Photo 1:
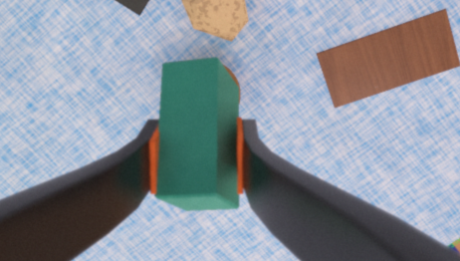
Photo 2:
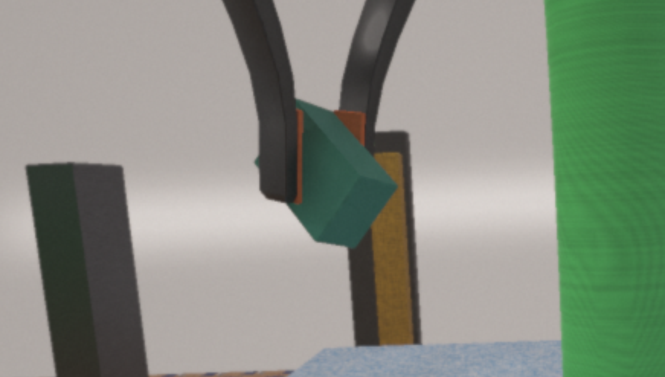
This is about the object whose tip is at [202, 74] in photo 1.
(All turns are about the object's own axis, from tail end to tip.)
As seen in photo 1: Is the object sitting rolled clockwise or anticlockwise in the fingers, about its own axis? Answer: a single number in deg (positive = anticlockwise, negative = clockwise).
14.6
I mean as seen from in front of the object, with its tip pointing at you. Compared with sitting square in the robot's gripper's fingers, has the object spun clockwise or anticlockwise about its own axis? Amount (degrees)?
14.6° clockwise
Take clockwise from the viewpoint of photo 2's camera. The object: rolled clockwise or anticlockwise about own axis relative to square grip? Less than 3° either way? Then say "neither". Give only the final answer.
clockwise
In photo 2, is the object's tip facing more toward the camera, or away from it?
toward
